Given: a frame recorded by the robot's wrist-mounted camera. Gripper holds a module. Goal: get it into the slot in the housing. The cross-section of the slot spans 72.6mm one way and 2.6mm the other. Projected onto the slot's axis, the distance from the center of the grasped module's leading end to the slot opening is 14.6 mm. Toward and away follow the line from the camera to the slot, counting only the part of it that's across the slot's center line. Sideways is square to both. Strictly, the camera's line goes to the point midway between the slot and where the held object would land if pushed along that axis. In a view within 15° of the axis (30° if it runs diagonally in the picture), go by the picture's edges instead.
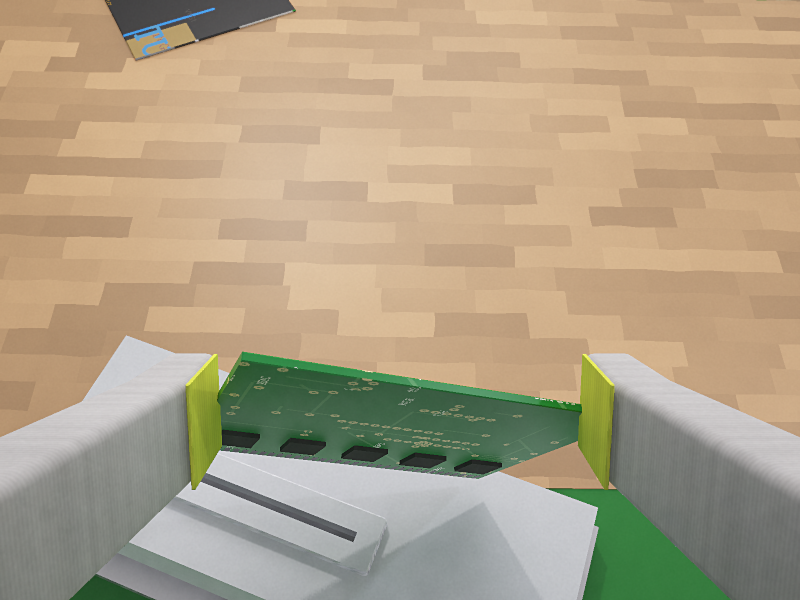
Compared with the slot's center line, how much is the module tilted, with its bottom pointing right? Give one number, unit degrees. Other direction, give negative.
-16

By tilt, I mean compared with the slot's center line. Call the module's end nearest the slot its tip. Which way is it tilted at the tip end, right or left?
left

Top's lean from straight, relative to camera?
15° toward the camera.

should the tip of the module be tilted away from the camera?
no

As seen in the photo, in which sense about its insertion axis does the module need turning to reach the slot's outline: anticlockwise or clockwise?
clockwise

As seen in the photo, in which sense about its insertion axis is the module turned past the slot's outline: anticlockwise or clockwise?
anticlockwise
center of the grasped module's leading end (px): (343, 460)
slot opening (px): (222, 484)
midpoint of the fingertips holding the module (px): (400, 400)
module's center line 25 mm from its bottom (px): (379, 437)
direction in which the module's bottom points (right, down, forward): [-0.37, 0.38, 0.85]
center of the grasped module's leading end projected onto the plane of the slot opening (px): (345, 480)
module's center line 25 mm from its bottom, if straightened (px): (338, 419)
